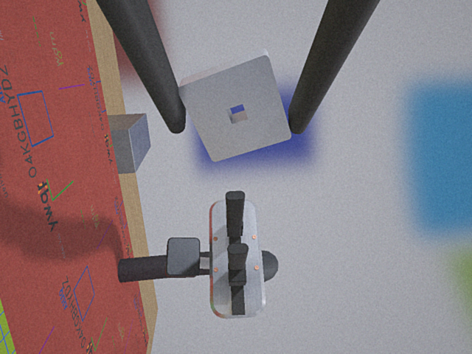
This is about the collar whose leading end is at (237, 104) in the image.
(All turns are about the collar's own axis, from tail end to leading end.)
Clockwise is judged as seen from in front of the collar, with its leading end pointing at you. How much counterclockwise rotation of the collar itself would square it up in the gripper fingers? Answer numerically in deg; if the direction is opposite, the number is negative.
20
